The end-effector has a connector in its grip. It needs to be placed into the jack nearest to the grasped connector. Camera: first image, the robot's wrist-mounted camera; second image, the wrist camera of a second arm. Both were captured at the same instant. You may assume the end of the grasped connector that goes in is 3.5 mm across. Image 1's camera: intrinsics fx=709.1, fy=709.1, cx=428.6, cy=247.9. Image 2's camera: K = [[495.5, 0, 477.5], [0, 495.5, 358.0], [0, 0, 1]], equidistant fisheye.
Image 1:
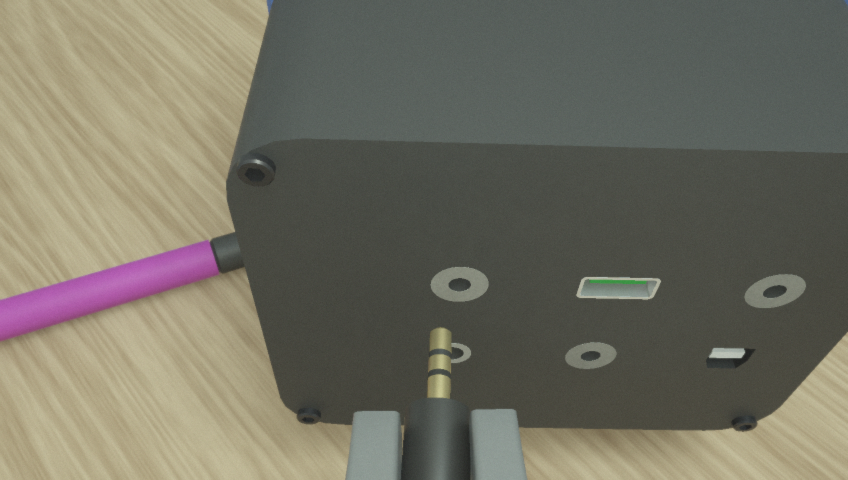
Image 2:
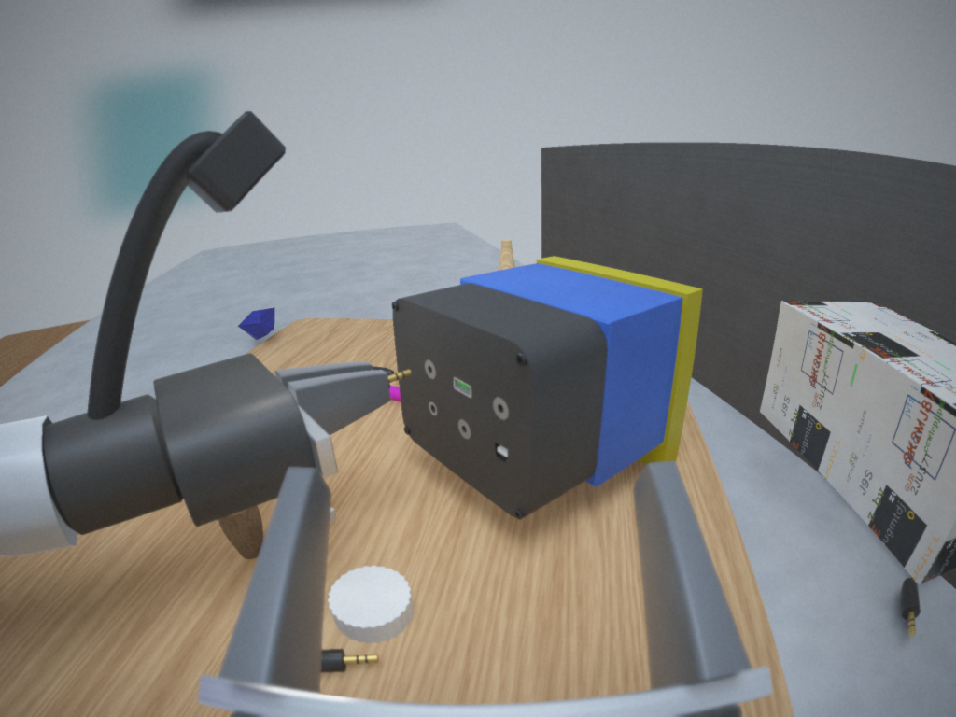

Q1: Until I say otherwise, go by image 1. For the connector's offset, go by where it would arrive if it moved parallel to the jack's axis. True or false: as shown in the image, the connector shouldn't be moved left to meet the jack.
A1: True

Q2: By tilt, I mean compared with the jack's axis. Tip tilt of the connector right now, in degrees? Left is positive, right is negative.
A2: -2°

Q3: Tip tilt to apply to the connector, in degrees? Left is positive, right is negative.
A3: +2°
